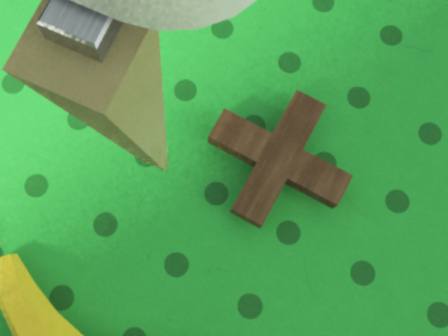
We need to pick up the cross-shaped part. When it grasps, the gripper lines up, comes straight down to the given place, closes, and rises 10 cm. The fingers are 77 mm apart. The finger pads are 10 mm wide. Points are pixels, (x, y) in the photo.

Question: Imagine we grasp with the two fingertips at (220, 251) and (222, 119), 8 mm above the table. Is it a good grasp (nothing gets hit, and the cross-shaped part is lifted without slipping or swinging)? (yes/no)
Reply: no
